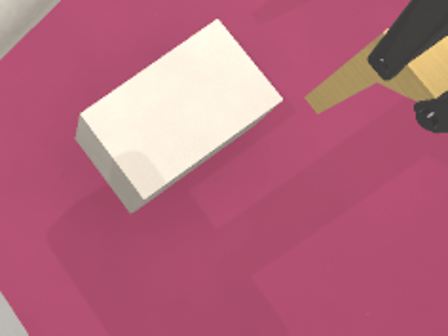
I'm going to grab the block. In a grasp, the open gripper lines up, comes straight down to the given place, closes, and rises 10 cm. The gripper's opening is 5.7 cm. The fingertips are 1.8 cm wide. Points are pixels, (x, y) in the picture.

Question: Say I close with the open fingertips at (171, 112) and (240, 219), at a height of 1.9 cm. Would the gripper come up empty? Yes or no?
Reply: Yes
